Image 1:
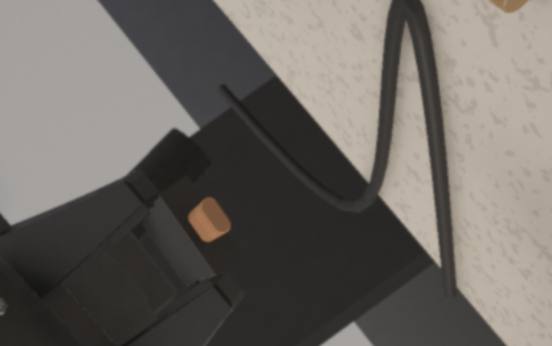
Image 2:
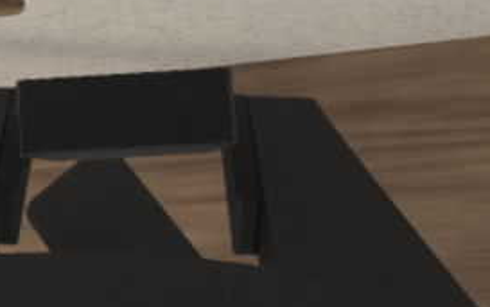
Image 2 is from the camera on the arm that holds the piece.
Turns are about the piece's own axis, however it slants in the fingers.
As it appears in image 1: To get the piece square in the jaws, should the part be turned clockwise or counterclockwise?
counterclockwise
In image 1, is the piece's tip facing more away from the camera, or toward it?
toward
